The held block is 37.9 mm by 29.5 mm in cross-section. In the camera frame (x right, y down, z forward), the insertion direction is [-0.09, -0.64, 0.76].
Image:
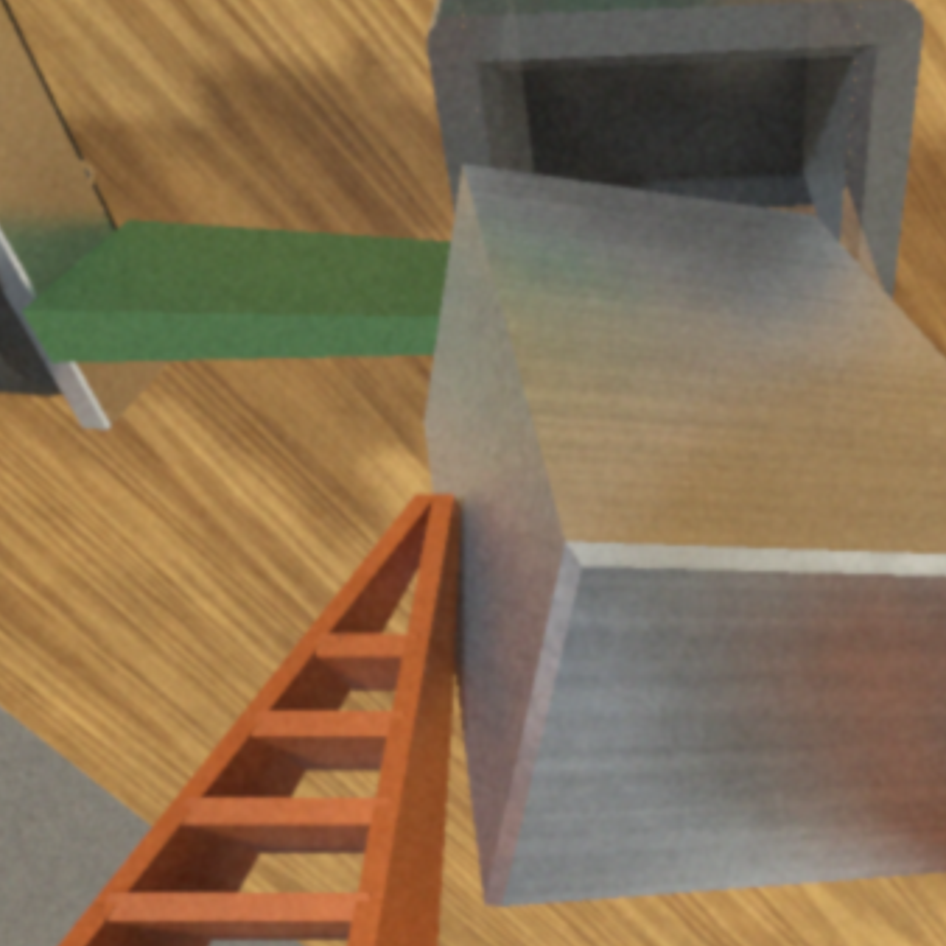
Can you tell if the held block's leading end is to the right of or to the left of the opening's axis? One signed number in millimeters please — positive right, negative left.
-8.5
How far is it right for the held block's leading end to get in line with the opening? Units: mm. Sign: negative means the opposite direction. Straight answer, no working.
8.5
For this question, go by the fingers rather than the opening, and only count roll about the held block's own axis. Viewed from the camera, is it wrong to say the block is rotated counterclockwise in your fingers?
Yes
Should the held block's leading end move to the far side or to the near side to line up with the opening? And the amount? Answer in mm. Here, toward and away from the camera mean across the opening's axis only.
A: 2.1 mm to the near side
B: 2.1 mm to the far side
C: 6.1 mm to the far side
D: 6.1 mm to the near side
D
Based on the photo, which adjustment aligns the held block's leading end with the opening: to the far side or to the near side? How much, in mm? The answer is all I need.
near side, 6.1 mm
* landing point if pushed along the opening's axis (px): [614, 245]
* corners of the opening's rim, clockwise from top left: [497, 78], [857, 63], [839, 292], [528, 310]
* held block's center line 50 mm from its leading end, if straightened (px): [636, 697]
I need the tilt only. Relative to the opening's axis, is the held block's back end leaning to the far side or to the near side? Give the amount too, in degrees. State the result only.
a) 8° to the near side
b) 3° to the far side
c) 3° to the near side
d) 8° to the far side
a
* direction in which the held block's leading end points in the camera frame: [-0.27, -0.50, 0.82]
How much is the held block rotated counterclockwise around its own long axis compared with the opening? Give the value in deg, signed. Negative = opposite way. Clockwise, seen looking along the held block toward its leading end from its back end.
-16
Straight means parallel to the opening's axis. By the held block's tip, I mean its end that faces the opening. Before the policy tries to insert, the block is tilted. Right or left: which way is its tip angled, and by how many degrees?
Left, 11 degrees
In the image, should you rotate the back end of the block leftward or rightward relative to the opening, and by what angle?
Leftward, 11°
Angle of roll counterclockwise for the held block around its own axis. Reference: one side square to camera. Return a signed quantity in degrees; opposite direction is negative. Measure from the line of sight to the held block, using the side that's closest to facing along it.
-34
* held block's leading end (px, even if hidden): [617, 314]
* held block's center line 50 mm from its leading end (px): [752, 612]
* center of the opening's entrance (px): [682, 194]
